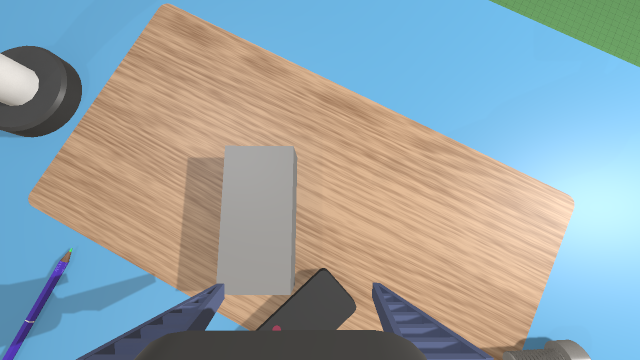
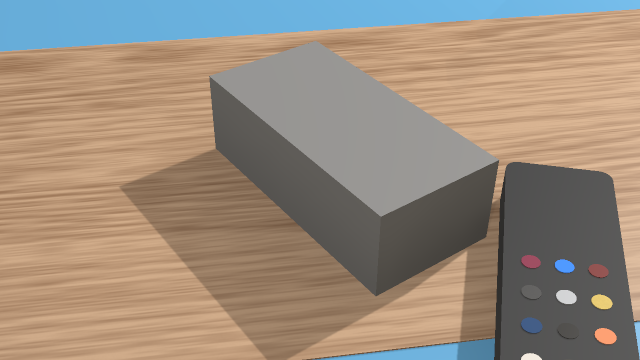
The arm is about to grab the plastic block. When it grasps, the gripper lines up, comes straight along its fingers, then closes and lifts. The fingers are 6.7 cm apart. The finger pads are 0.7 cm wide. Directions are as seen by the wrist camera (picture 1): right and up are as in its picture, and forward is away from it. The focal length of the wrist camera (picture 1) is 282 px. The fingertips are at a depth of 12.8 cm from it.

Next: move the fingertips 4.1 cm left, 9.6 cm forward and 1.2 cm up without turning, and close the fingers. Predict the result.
The fingers miss it, and close on air.

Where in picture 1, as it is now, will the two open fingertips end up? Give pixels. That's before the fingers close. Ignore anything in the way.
(213, 228) and (297, 227)

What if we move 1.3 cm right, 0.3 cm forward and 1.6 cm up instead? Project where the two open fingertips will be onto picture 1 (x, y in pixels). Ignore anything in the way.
(255, 253) and (399, 253)

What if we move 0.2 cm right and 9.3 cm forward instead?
(266, 244) and (352, 243)

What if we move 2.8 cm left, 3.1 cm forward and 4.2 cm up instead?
(192, 195) and (312, 195)

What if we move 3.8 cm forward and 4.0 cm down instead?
(246, 333) and (360, 333)

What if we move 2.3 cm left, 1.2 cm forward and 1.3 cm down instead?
(187, 306) and (322, 306)

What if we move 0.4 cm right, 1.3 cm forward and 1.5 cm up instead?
(242, 250) and (376, 250)
